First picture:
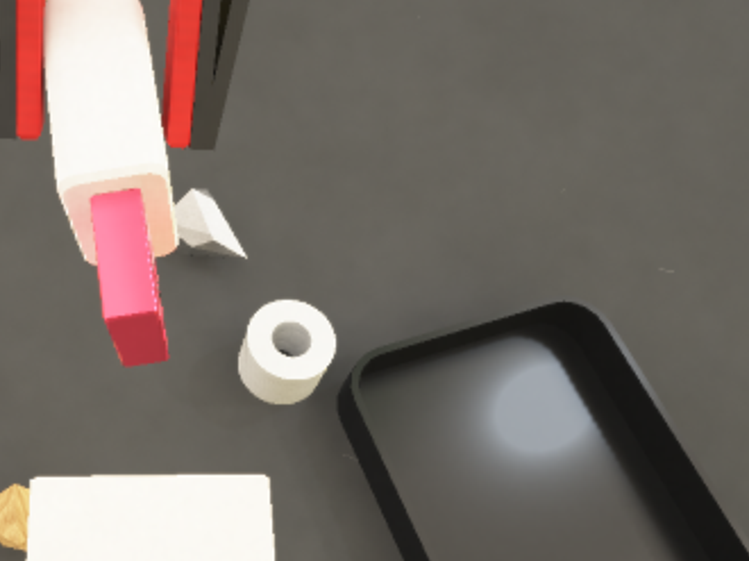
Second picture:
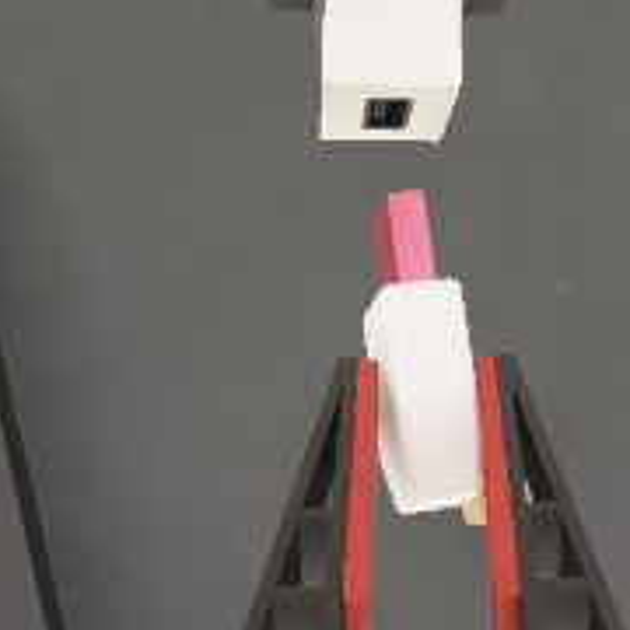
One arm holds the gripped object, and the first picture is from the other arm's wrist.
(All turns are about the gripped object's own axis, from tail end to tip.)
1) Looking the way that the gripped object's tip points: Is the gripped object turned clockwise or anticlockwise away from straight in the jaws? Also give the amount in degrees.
clockwise, 11 degrees
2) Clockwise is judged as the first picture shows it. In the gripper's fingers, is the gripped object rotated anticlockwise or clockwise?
anticlockwise
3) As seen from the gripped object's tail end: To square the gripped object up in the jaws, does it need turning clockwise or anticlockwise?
anticlockwise
